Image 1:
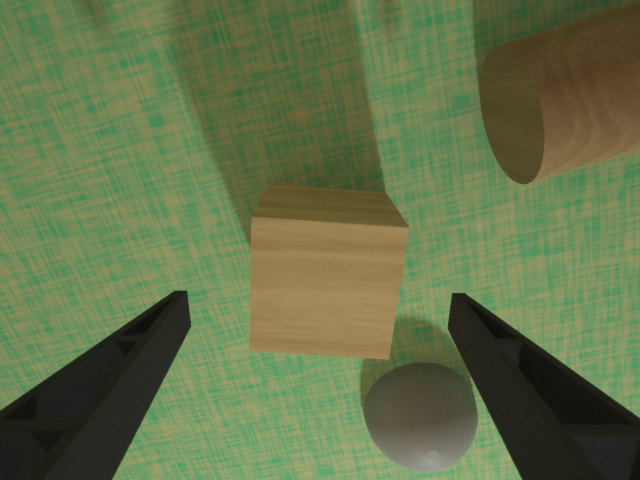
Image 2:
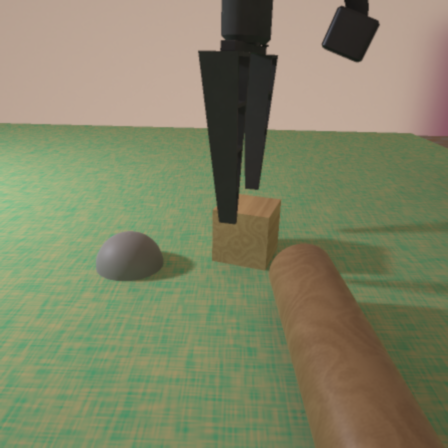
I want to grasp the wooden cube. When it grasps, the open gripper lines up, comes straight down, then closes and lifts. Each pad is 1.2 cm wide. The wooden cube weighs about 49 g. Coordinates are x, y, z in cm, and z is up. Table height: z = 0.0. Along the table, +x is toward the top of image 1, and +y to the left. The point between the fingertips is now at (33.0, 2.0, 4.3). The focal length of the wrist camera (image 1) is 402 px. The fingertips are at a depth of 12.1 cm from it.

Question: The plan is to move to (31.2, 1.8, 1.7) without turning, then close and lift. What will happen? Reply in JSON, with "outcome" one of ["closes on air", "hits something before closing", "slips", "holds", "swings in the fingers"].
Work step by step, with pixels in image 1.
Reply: Open fingertips: (220, 317) and (427, 319)
Their height above the table: 1.7 cm
Way in: clear.
The fingers overlap it by 2.7 cm from their tips.
Width at the pads: 4.2 cm
Once gripped, the pads press on it head-on.
Weight: about 49 g
Center of mass: (324, 263), 2.1 cm horizontally from the middle of where it's gripped
The pads can hold that.
Answer: {"outcome": "holds"}

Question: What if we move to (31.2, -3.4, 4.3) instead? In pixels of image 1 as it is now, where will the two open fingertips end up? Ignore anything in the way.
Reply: (368, 361) and (616, 364)

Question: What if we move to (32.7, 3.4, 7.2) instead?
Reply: (94, 383) and (428, 386)

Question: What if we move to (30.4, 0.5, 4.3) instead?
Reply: (245, 382) and (487, 384)

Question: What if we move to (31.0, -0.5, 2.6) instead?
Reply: (279, 336) and (498, 338)
